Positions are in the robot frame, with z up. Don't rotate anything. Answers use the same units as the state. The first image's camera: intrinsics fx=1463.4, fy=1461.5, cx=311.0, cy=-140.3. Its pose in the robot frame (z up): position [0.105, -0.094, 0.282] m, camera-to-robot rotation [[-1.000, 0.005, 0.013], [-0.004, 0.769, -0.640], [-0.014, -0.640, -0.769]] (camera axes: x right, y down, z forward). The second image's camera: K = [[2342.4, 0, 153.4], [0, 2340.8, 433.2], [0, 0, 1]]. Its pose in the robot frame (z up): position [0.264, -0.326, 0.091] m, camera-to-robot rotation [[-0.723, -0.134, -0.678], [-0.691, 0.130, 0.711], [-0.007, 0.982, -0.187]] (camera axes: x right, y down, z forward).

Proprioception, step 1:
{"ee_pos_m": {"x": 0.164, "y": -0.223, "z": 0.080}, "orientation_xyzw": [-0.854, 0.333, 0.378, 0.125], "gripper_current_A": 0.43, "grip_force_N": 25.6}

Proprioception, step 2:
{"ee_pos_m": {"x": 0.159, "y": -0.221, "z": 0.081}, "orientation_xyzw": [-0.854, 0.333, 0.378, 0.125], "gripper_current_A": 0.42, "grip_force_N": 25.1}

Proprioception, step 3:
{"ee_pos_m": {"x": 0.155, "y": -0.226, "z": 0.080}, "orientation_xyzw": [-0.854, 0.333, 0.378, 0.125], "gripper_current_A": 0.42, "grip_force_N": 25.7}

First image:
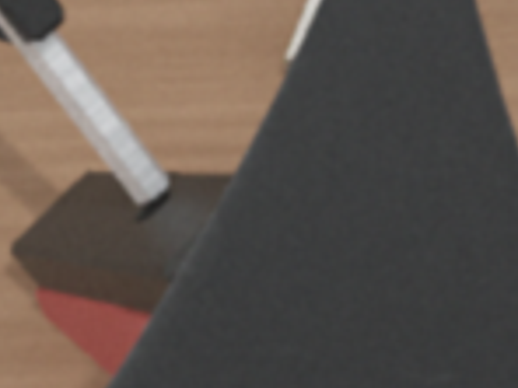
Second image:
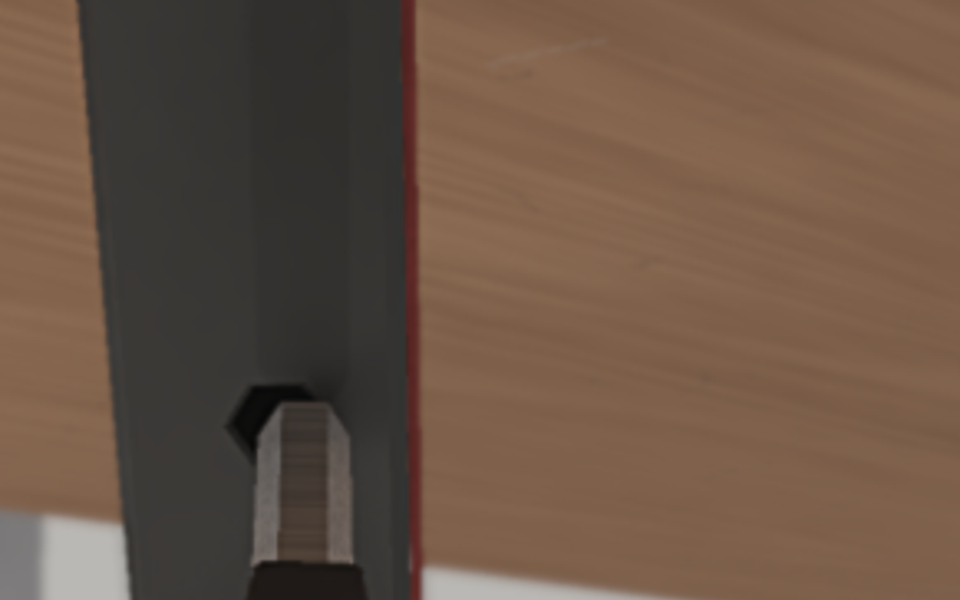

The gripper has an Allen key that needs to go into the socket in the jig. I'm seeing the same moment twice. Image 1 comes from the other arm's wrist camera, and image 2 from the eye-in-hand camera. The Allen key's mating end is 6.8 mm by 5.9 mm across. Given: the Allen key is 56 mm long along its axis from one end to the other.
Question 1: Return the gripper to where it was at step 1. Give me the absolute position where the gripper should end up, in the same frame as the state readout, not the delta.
{"x": 0.164, "y": -0.223, "z": 0.080}
